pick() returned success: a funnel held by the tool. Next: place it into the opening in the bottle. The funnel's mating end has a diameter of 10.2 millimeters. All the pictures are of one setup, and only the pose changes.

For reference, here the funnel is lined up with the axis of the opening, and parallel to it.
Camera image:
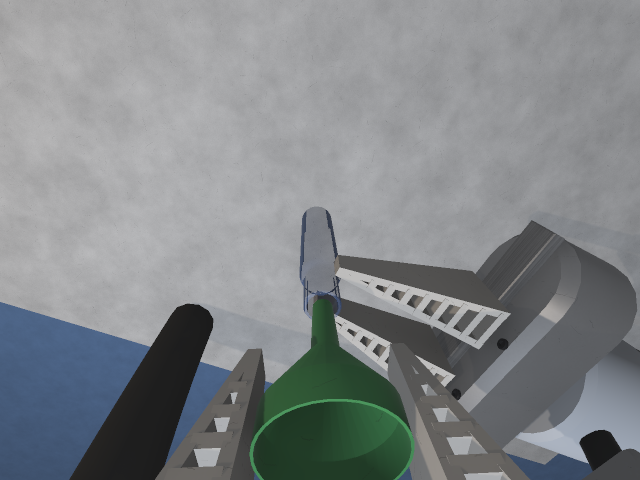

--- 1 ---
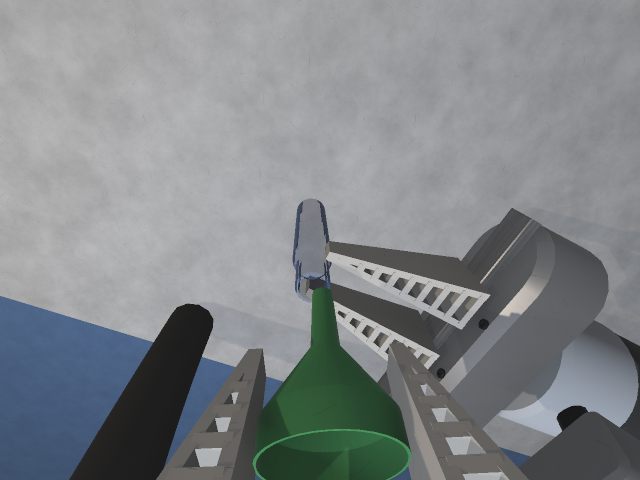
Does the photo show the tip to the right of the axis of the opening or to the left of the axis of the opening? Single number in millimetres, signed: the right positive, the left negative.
3.8
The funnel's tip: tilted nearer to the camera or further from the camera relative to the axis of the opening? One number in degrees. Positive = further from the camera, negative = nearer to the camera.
-11
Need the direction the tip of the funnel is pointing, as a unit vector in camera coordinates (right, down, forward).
[-0.04, -0.59, 0.81]
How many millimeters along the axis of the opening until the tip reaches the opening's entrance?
10.7 mm
